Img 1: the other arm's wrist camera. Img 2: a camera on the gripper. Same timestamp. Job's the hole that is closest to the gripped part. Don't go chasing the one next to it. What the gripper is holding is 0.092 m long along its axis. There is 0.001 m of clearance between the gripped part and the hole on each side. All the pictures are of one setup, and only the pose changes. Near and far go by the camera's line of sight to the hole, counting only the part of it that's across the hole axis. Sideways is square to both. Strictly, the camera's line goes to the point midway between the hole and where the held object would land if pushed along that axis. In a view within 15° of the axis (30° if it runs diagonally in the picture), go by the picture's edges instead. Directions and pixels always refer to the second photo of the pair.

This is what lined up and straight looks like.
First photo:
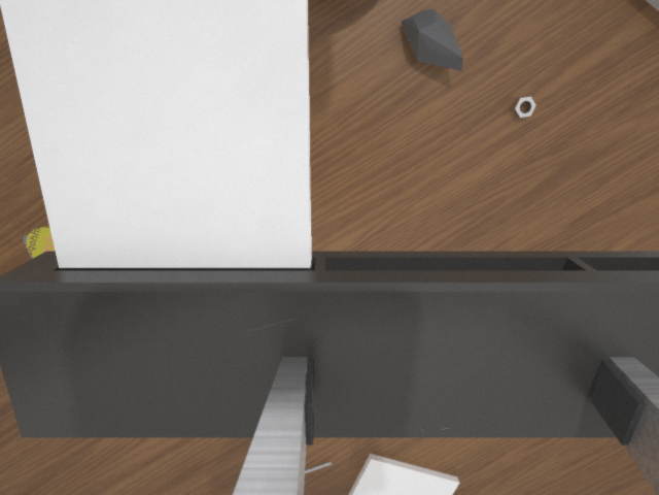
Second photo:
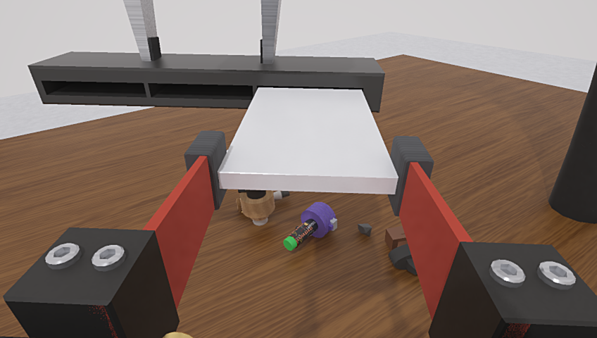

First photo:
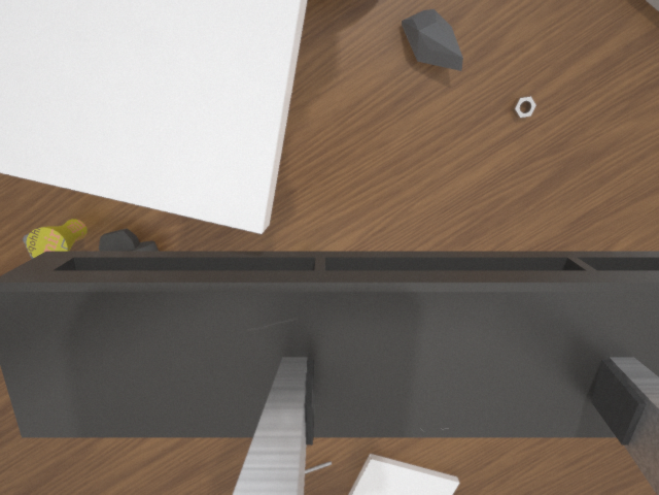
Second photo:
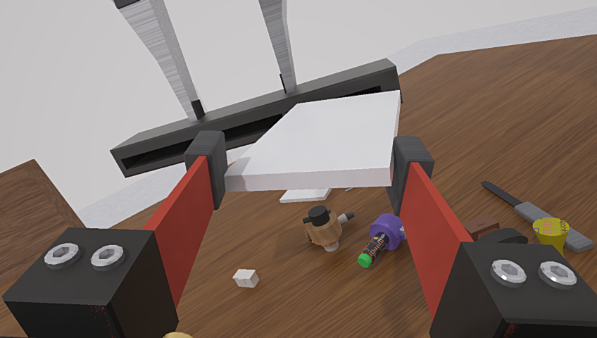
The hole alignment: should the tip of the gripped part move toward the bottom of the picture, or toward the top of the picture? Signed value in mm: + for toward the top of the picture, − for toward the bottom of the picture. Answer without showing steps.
-5.9
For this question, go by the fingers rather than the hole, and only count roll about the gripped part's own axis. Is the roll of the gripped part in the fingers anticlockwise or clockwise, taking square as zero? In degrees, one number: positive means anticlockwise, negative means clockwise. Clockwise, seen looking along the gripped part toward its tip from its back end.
13
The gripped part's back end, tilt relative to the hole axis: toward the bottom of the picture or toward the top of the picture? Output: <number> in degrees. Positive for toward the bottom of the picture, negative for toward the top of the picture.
2
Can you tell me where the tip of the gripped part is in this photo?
[346, 102]
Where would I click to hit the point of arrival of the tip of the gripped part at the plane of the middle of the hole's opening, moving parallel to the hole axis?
[345, 96]

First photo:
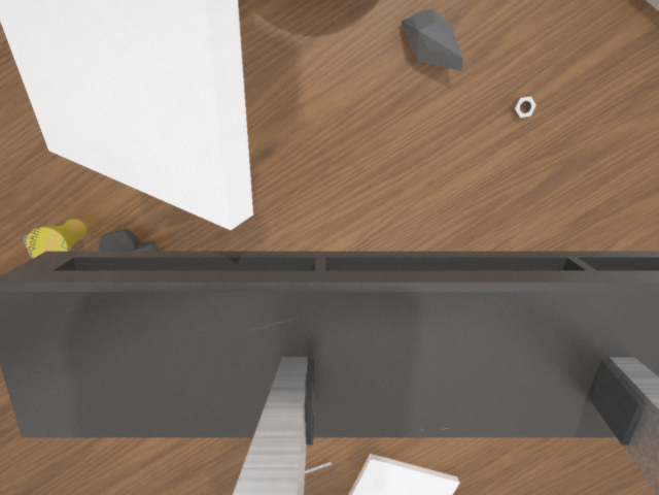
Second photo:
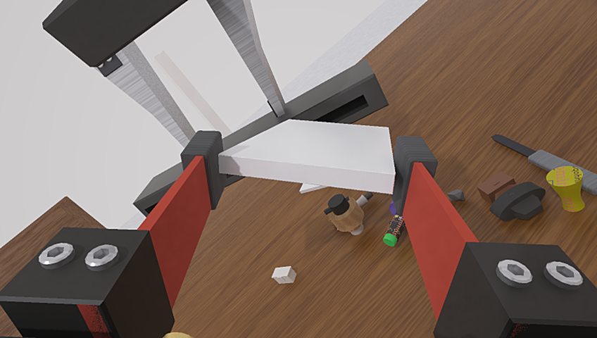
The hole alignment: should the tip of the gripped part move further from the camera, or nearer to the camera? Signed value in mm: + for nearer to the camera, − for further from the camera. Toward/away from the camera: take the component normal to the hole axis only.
-3.3
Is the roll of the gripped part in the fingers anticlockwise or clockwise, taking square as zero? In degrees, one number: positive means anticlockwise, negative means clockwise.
-1
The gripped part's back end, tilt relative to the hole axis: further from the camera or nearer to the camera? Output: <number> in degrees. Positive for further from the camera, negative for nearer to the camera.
-16
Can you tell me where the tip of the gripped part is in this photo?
[336, 128]
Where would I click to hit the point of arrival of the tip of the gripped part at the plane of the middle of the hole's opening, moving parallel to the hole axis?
[334, 116]

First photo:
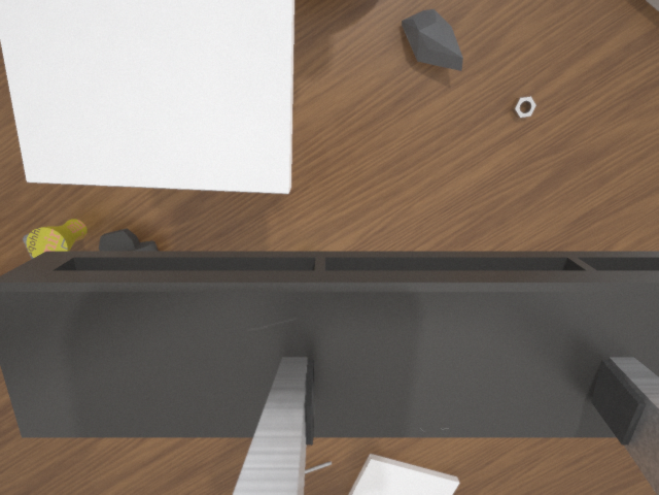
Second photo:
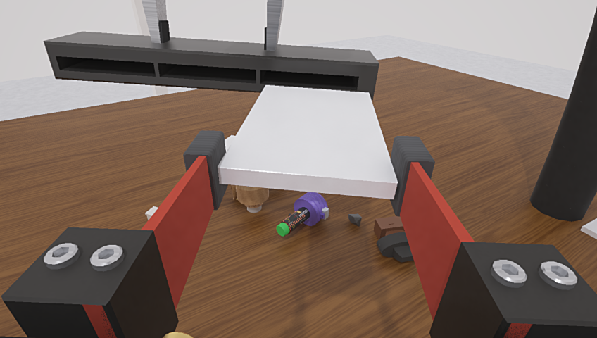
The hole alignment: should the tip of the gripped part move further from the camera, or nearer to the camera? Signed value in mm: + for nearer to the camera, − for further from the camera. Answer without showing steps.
3.1
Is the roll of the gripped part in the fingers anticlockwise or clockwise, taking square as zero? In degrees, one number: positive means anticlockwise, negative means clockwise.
-2
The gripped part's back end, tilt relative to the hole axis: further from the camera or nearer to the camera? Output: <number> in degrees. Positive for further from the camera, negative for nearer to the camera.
0
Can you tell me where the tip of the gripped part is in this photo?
[316, 94]
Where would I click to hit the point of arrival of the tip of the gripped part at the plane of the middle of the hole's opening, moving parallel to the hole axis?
[316, 85]

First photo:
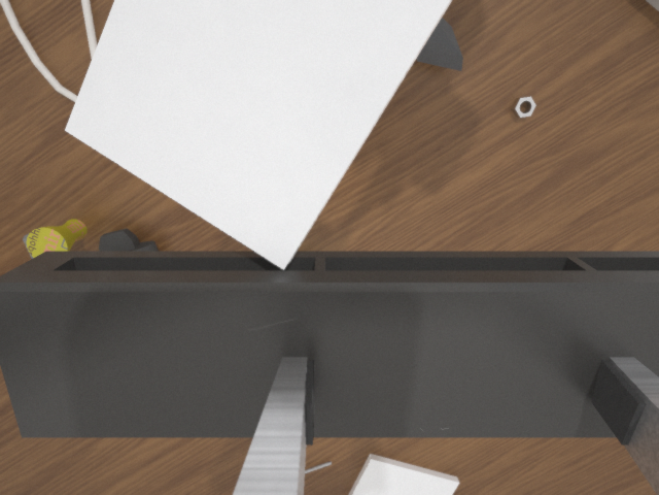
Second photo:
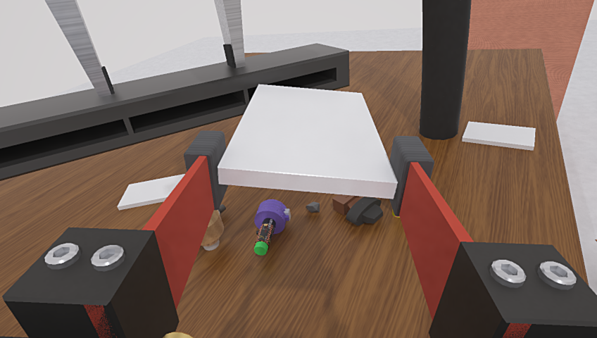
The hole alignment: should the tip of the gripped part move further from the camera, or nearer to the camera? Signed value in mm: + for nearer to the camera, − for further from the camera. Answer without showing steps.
2.2
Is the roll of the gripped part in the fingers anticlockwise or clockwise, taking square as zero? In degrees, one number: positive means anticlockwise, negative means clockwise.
-4
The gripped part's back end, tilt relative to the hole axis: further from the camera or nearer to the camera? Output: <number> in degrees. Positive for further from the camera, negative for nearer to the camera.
-27
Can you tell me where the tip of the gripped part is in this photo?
[309, 94]
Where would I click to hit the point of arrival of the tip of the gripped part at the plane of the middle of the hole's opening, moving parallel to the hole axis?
[296, 88]

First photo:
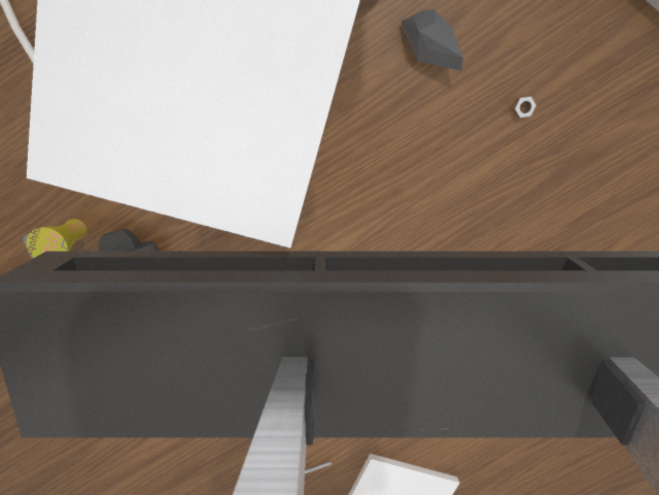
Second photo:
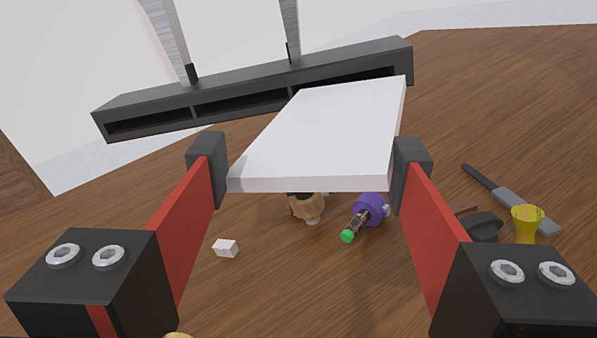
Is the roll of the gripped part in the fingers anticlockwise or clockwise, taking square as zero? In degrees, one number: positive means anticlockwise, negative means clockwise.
15
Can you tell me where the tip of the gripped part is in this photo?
[350, 88]
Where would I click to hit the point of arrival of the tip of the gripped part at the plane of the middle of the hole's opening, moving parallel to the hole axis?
[348, 81]
